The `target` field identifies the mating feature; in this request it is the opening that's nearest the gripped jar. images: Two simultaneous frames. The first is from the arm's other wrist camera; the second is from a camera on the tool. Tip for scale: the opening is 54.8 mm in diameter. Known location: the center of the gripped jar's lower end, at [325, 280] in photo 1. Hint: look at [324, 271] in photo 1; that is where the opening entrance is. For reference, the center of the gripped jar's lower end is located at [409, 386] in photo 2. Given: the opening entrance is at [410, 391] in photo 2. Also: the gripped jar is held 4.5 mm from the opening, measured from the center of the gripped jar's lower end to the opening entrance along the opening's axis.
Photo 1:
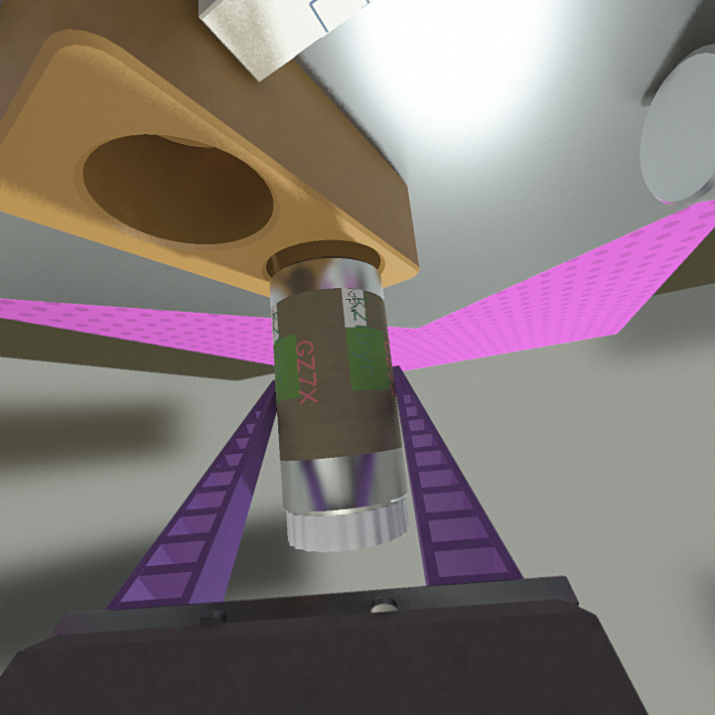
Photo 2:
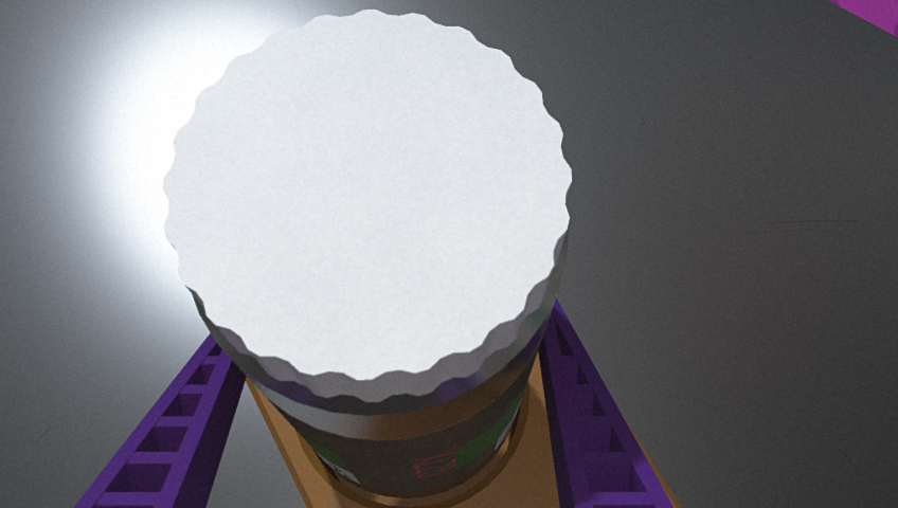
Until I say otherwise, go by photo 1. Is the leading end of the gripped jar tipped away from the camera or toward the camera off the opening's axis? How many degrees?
0°
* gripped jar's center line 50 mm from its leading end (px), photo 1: [335, 383]
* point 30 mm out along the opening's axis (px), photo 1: [330, 331]
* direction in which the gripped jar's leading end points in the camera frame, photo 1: [-0.10, -0.97, 0.20]
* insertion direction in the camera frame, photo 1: [-0.10, -0.97, 0.20]
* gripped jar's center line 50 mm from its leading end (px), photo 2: [397, 326]
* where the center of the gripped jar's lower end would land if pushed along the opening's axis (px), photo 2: [409, 390]
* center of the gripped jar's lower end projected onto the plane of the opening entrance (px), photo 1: [325, 271]
